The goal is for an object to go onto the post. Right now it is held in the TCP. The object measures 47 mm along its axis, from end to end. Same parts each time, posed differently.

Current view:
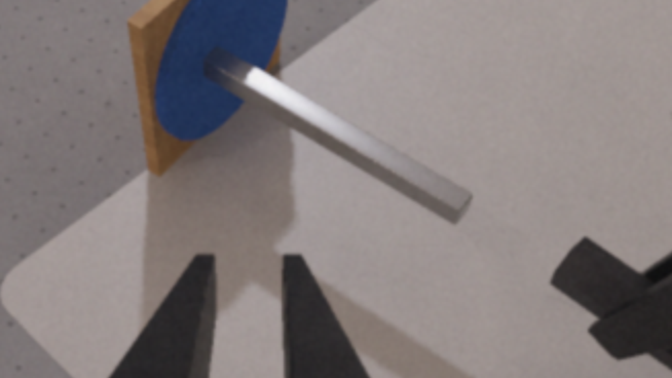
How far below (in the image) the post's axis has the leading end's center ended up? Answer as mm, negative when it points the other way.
-2.0
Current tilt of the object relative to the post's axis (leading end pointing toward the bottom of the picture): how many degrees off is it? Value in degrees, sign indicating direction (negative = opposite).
-5
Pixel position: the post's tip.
(464, 210)
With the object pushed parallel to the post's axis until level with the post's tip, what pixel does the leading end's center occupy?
(467, 201)
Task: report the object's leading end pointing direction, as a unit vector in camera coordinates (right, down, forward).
[-0.74, -0.60, 0.32]

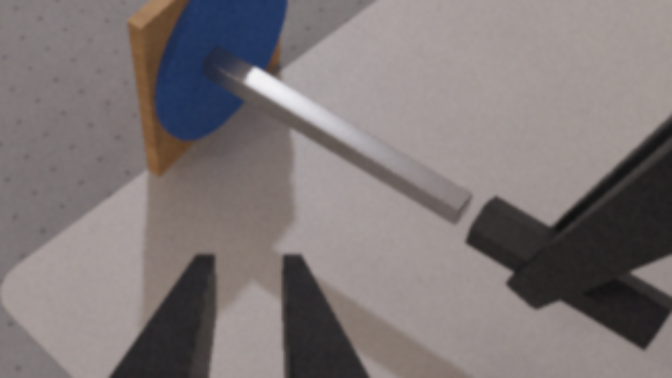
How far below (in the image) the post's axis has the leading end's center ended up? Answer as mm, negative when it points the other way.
0.0
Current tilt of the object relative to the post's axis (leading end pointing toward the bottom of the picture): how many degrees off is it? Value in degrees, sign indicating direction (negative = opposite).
0
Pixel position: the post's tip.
(464, 210)
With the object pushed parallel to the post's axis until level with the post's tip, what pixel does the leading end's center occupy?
(464, 210)
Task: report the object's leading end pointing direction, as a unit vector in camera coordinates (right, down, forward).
[-0.80, -0.53, 0.29]

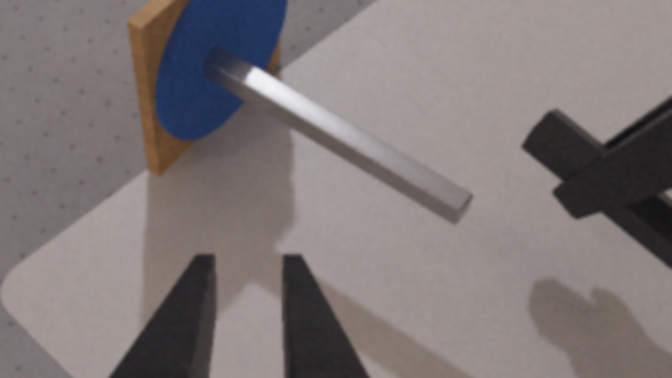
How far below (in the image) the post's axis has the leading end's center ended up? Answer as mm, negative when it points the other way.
-25.4
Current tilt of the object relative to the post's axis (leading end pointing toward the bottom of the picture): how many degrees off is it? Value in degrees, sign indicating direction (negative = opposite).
-9
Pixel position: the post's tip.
(464, 210)
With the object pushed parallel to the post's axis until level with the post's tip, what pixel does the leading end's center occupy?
(534, 125)
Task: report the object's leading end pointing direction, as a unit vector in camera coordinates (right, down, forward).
[-0.71, -0.66, 0.24]

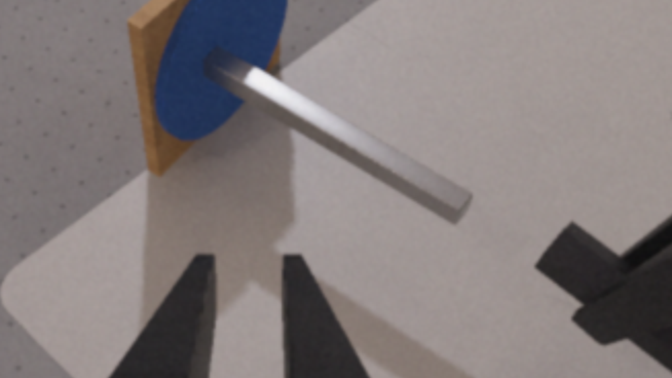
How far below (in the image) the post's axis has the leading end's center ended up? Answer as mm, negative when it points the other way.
-3.5
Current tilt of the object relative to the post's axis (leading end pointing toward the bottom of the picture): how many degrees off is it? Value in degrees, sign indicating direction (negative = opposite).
-7
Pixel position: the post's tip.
(464, 210)
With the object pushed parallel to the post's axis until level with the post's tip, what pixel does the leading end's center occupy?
(469, 195)
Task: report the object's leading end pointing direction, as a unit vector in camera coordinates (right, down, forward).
[-0.75, -0.63, 0.23]

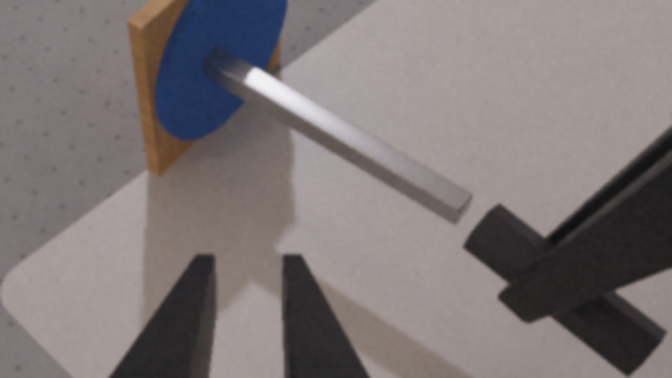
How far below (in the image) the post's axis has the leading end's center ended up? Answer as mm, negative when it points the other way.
1.0
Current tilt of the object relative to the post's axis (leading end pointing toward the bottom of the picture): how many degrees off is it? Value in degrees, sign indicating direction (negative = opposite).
-7
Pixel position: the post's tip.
(464, 210)
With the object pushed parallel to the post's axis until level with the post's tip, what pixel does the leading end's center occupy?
(460, 212)
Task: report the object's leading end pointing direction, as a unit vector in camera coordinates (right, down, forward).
[-0.74, -0.63, 0.22]

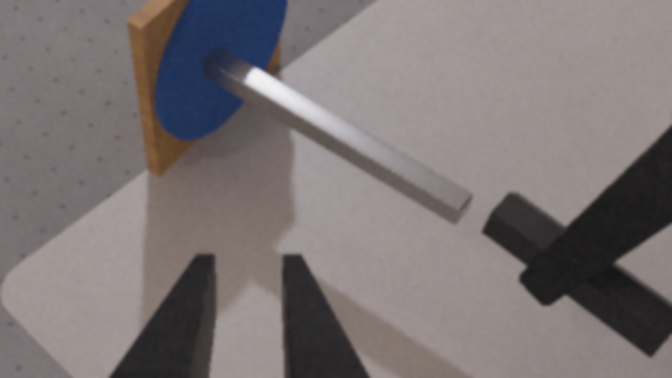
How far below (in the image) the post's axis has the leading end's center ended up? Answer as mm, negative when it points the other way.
-3.7
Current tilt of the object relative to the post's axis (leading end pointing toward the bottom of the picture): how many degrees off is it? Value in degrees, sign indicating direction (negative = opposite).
-6
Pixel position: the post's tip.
(464, 210)
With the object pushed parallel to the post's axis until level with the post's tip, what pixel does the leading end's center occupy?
(473, 197)
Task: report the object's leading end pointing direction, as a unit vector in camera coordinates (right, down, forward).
[-0.72, -0.61, 0.34]
